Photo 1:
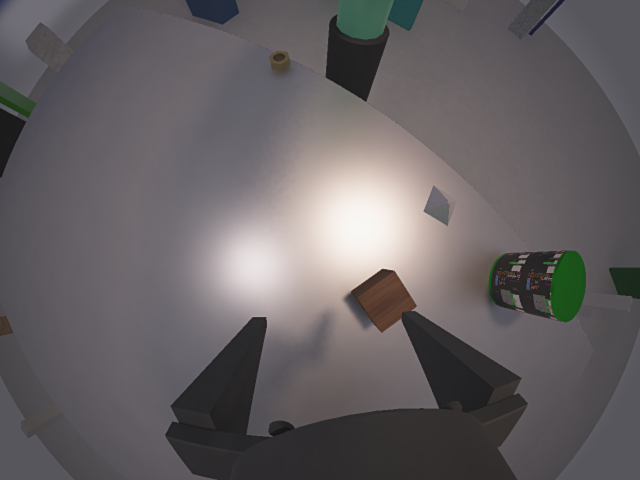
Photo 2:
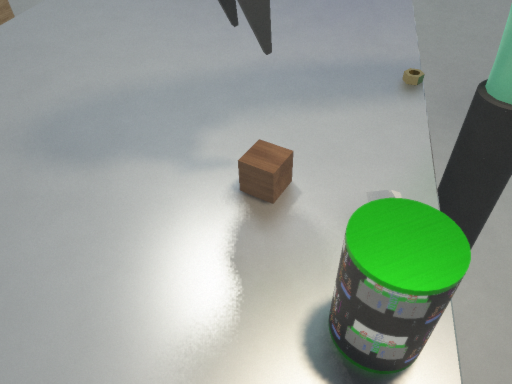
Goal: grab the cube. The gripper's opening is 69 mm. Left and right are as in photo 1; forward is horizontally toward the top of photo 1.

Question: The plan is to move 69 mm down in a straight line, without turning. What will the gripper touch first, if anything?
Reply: Nothing
